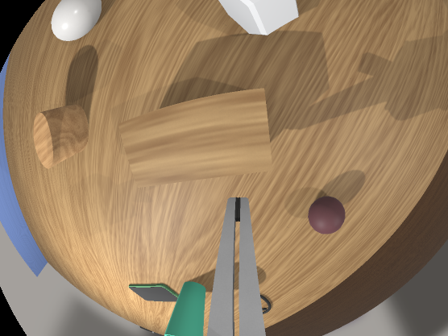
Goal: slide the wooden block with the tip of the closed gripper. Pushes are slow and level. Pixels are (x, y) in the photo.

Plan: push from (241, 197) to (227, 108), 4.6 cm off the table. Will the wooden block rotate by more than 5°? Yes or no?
Yes
